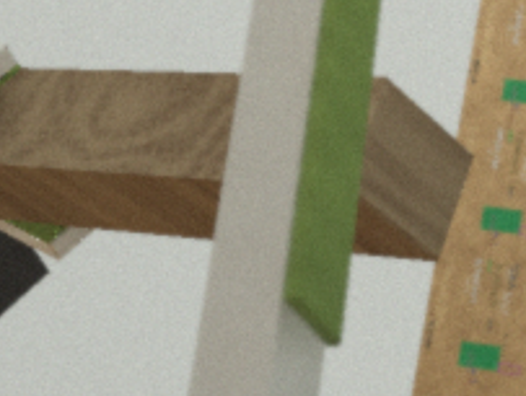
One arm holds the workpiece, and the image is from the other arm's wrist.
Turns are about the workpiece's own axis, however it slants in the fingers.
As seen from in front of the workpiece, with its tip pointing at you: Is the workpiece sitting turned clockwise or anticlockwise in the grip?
Anticlockwise

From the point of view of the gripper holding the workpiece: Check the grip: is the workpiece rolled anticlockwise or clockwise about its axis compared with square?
Clockwise

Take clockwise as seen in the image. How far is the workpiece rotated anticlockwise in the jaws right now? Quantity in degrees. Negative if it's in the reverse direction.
19

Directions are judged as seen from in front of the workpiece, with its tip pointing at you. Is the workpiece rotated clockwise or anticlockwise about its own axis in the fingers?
Anticlockwise
